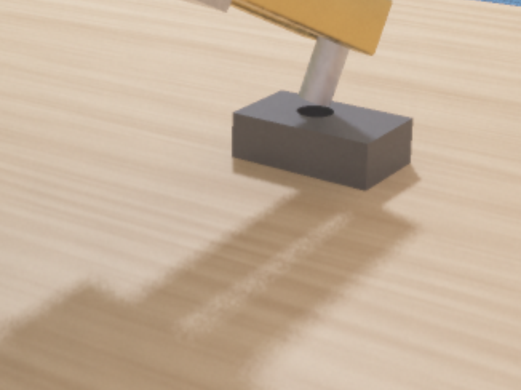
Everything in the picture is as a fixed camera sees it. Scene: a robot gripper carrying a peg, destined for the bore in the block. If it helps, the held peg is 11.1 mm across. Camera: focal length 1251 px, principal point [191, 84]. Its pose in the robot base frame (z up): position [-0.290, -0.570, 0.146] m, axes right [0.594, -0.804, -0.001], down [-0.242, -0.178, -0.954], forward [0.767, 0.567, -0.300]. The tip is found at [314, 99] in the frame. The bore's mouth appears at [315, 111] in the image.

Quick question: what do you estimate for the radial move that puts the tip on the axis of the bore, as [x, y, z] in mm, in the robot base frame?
[-0.2, -0.6, 0.0]

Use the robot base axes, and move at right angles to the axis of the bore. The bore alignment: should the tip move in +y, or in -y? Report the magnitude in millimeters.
-y, 0.6 mm

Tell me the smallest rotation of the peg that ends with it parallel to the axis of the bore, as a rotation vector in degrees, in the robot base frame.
[-12, -14, 0]

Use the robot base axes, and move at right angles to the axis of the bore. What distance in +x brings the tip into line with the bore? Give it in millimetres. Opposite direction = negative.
-0.2

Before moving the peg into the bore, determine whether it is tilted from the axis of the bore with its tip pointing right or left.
Left
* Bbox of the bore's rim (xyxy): [296, 105, 334, 117]
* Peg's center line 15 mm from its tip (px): [329, 56]
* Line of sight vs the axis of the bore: 71.4 degrees
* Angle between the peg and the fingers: 80.3 degrees
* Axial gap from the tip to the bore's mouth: 3.8 mm
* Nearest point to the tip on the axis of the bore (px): [315, 100]
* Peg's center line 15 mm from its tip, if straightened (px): [315, 55]
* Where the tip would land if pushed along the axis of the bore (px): [313, 110]
